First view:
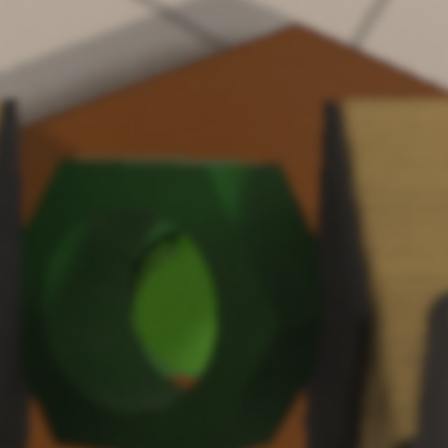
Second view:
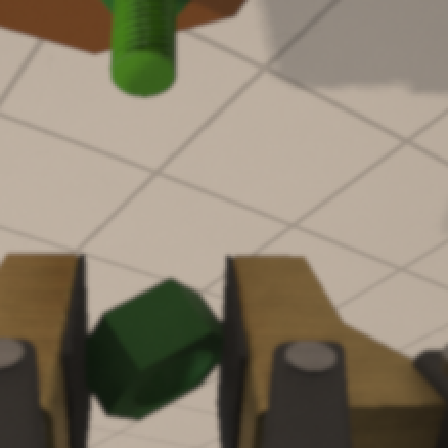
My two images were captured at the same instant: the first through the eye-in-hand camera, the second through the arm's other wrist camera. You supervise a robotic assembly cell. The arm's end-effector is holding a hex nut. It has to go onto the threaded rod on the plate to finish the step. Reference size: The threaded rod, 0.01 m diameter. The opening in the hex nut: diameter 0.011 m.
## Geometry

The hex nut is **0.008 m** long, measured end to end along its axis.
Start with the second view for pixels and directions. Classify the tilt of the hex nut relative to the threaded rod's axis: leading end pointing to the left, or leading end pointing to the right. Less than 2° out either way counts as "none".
left
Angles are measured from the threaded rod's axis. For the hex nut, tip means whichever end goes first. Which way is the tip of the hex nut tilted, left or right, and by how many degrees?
Left, 32 degrees
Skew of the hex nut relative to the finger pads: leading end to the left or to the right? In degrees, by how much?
32° left
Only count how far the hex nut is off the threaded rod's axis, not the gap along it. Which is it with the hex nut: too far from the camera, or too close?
Too far from the camera, 5 mm.
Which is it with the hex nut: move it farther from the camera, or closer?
Move it closer to the camera, 5 mm.
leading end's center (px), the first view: (208, 298)
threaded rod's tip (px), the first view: (194, 313)
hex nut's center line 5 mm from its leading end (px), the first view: (161, 305)
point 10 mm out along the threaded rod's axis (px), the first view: (196, 327)
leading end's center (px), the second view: (136, 325)
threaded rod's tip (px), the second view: (143, 76)
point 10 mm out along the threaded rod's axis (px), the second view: (142, 129)
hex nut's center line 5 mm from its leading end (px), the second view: (157, 356)
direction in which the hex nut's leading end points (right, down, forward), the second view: [-0.52, -0.73, 0.43]
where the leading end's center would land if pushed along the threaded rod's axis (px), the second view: (141, 99)
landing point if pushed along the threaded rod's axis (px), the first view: (198, 252)
